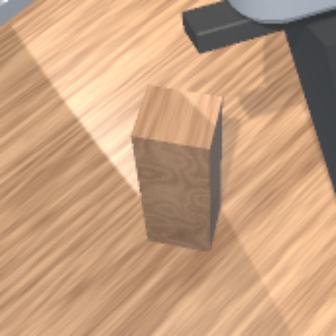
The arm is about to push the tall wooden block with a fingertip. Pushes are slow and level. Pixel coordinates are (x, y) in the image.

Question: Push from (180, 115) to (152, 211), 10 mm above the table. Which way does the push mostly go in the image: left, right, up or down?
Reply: down

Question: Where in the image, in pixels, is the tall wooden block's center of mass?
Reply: (181, 175)

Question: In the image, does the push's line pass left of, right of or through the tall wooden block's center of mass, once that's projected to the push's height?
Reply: Left of it

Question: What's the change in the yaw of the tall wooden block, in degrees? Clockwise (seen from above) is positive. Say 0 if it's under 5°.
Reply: -53
